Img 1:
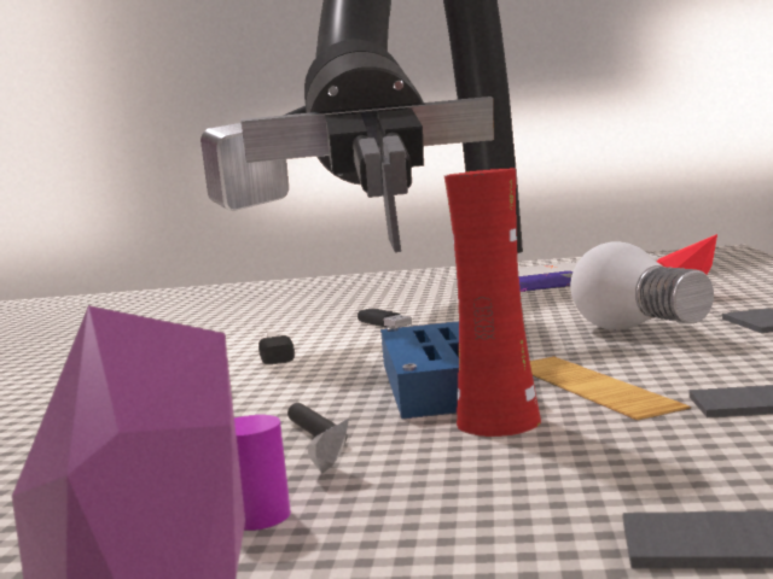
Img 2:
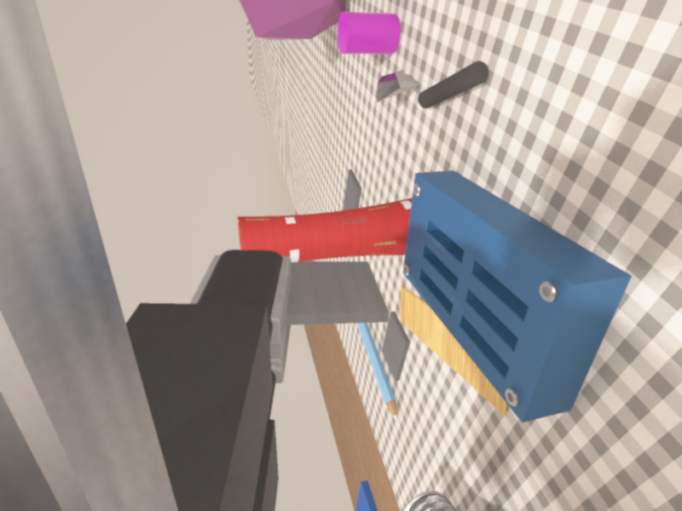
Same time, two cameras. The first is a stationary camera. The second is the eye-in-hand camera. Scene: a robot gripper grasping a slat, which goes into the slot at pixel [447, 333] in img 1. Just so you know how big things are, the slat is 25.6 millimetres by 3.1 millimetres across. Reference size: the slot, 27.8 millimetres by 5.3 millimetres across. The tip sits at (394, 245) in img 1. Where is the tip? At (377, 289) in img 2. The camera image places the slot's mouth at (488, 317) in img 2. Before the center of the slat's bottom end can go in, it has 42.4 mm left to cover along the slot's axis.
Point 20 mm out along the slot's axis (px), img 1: (443, 290)
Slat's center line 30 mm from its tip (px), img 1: (386, 180)
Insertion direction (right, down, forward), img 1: [0.09, 0.98, 0.16]
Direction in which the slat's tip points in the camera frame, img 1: [0.13, 0.95, 0.29]
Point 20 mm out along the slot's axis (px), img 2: (434, 326)
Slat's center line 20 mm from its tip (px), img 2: (304, 290)
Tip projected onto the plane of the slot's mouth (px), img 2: (509, 270)
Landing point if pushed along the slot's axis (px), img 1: (403, 336)

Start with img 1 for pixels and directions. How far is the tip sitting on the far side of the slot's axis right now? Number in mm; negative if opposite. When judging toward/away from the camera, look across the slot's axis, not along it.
+1.2

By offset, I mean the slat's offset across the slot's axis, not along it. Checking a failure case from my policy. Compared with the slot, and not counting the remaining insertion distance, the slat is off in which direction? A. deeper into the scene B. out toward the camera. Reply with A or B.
A

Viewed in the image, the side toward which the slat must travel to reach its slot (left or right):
Right

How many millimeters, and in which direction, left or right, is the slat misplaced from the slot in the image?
20.4 mm, left

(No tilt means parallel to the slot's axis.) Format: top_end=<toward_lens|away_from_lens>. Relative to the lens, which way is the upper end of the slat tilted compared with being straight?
top_end=toward_lens

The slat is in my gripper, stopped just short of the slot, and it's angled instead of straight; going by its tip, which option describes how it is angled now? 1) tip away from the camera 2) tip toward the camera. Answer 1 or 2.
1

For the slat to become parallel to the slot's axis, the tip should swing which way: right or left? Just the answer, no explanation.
Left

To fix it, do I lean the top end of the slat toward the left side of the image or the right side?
Right side

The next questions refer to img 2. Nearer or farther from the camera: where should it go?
farther

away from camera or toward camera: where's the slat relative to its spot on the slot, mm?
toward camera, 15.4 mm
